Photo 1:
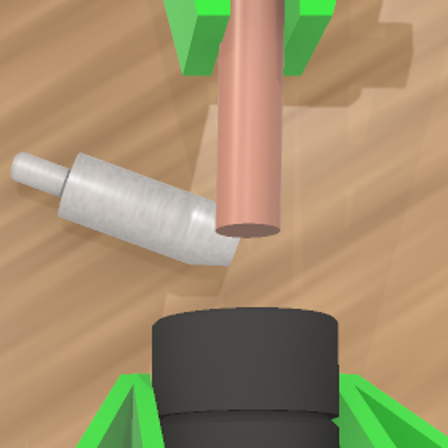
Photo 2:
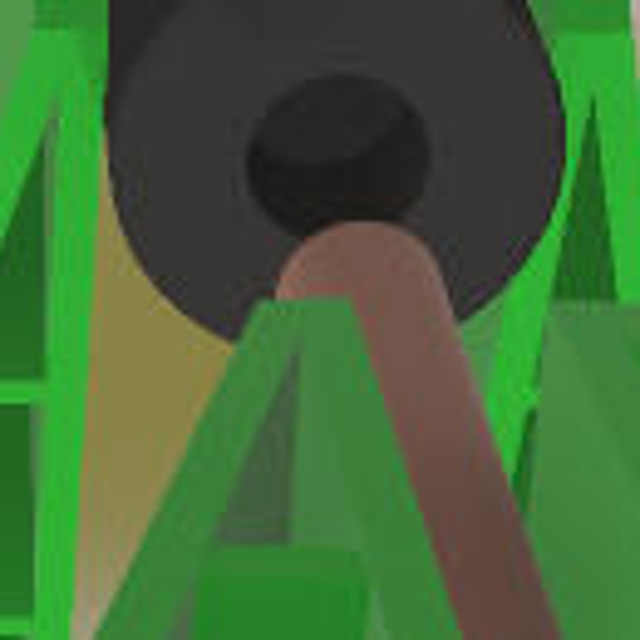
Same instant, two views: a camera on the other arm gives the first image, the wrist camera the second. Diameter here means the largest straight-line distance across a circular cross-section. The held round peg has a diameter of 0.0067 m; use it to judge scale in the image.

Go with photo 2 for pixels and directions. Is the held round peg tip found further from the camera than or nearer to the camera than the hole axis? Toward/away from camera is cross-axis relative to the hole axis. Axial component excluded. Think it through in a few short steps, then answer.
Photo 2: tip at (358, 297), hole at (338, 160)
Photo 1: tip at (247, 230), hole at (244, 322)
Let g be the gap along the axis, d the offset away from photo 2's camera, and s the offset to the right in photo 2
s ≈ -0.5 mm
In photo 2 it looks 5.6 mm out along the axis: 0.39 g + 0.92 d = 5.6
In photo 1 it looks 9.5 mm out along the axis: 0.99 g + 0.14 d - 0.06 s = 9.5
Solving: g = 9.3 mm, d = 2.2 mm
Answer: Further
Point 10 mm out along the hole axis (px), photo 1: (243, 228)
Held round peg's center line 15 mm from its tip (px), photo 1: (250, 88)
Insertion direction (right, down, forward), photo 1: [0.00, 1.00, -0.05]
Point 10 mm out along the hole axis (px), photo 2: (360, 254)
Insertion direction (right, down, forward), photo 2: [0.04, -0.47, 0.88]
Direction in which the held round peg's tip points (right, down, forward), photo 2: [0.01, -0.47, 0.88]
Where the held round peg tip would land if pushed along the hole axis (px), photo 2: (338, 209)
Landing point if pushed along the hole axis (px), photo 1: (248, 318)
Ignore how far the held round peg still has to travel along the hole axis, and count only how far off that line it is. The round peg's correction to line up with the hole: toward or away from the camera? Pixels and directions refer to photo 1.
Away
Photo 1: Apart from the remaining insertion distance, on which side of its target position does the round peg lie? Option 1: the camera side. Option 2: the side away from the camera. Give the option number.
1
